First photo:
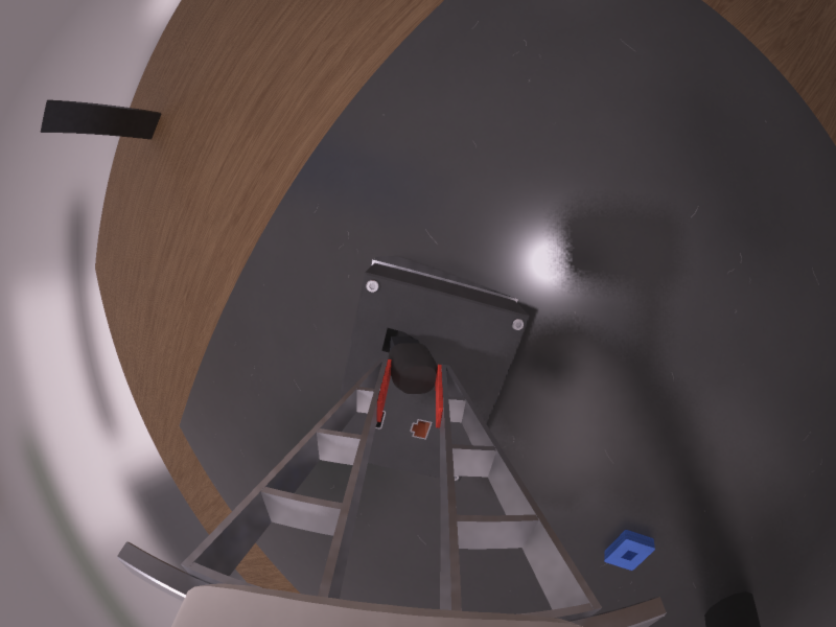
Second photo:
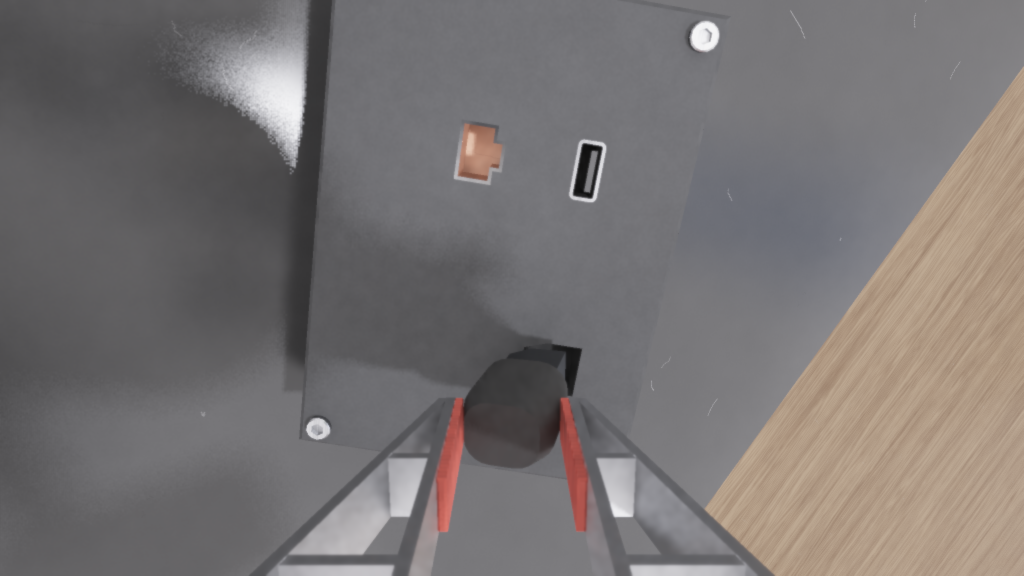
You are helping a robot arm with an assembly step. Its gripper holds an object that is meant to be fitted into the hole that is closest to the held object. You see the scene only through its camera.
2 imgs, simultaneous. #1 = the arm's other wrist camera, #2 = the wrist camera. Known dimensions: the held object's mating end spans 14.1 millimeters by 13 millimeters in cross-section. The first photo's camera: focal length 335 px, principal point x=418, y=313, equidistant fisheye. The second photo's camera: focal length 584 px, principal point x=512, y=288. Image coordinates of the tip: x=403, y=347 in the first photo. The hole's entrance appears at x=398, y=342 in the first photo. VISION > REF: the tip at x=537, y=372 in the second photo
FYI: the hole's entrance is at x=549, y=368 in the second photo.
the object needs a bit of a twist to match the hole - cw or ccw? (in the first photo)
cw

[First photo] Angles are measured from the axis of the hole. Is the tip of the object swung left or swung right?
It's swung left.

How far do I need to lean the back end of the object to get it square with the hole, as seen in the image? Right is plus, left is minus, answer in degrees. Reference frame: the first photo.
-14°

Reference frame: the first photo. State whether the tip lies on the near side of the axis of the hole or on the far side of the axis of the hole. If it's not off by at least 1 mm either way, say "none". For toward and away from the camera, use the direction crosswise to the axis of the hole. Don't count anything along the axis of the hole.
none

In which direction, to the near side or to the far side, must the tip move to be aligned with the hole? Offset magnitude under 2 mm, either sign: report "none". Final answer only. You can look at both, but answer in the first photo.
none

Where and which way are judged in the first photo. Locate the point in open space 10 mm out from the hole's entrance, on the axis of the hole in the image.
x=396, y=350

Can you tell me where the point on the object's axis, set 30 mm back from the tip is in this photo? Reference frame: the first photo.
x=416, y=376

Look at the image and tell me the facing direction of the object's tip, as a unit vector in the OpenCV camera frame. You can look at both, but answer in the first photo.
[-0.22, -0.32, 0.92]

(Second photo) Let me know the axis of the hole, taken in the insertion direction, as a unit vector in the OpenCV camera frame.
[0.01, -0.26, 0.97]

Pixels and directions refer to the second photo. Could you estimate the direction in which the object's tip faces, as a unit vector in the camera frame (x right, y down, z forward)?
[0.26, -0.24, 0.94]

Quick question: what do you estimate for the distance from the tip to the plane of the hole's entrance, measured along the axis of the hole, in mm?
4 mm

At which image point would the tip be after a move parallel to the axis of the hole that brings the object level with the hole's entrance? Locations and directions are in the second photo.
x=536, y=366

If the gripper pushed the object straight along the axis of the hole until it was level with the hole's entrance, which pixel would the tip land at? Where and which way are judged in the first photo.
x=404, y=344
